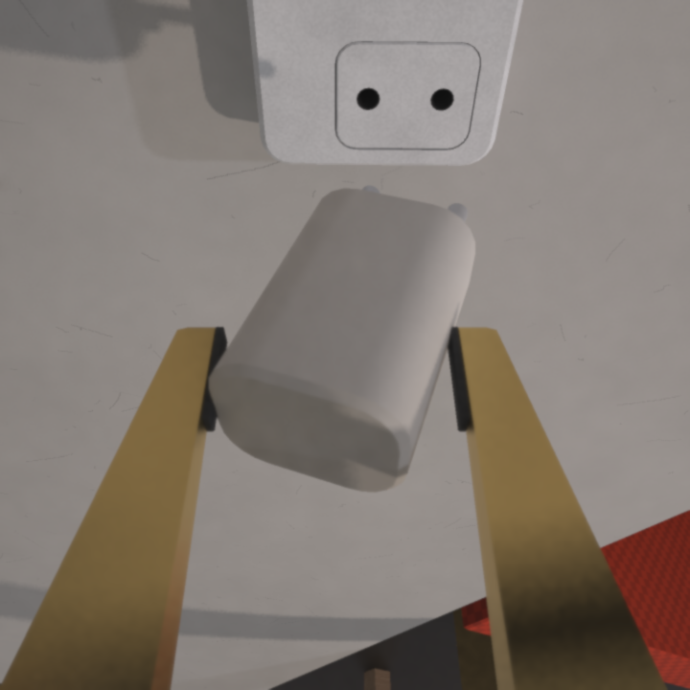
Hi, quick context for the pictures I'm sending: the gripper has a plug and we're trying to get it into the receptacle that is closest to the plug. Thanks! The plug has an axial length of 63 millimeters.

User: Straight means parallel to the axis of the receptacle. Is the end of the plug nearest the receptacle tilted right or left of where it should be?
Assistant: right
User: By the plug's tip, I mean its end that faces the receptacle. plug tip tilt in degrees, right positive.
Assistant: 19
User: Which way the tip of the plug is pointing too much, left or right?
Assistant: It points too much to the right.
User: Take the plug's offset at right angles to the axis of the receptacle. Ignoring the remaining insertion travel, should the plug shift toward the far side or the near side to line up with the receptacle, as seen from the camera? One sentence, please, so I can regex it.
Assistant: It should shift toward the near side.
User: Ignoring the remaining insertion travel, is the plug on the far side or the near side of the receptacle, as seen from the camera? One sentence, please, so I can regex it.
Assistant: It is on the far side.
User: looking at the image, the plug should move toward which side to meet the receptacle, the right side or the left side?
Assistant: the right side
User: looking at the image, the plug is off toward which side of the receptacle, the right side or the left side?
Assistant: the left side
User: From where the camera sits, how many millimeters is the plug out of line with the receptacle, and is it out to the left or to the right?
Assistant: 0.9 mm, to the left
